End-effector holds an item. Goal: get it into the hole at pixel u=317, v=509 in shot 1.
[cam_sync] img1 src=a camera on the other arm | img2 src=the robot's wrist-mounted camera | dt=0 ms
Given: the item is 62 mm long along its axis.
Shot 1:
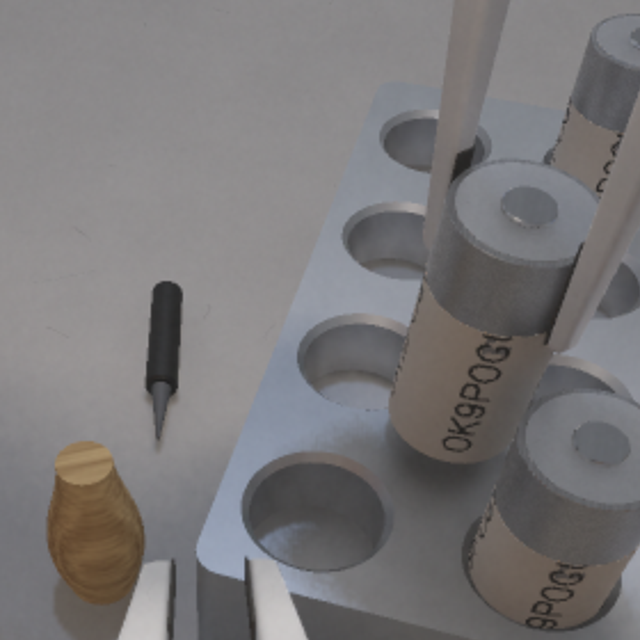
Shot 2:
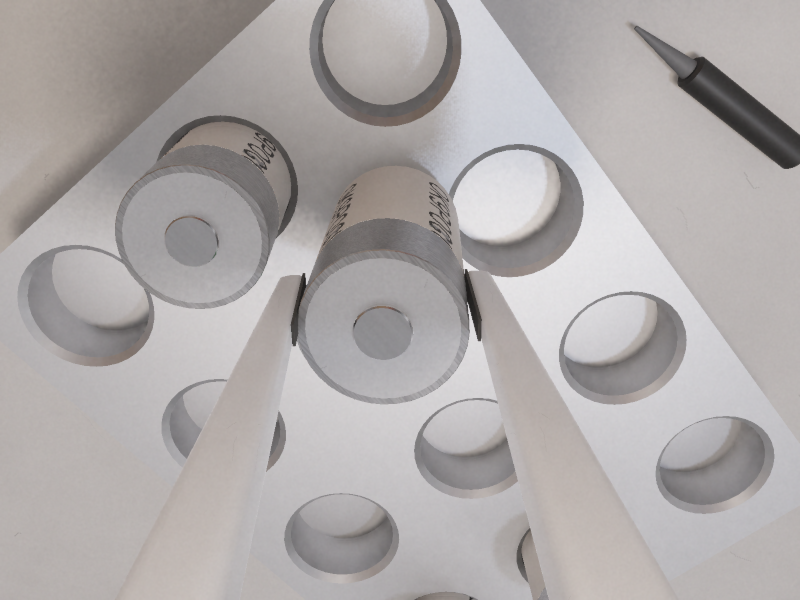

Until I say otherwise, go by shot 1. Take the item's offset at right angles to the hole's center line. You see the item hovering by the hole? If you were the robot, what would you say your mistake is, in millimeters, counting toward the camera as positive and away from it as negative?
-34 mm
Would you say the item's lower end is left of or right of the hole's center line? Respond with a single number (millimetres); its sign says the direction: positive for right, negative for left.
27
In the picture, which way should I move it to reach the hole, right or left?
left
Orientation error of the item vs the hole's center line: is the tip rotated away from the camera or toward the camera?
away
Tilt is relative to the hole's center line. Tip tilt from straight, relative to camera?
2° away from the camera.
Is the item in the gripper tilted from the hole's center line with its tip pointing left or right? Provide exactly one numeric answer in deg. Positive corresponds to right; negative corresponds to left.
-3
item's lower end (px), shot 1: [452, 412]
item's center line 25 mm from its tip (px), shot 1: [479, 341]
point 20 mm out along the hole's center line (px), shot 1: [325, 454]
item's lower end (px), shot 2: [395, 227]
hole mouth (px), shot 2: [385, 50]
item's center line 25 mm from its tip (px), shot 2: [391, 262]
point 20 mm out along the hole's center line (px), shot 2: [386, 60]
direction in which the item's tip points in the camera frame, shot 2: [0.03, -0.41, 0.91]
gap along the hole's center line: 7 mm
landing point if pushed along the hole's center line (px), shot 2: [395, 219]
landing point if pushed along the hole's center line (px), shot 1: [446, 431]
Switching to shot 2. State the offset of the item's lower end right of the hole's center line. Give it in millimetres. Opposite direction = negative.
2
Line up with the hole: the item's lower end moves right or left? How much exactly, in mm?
2 mm left
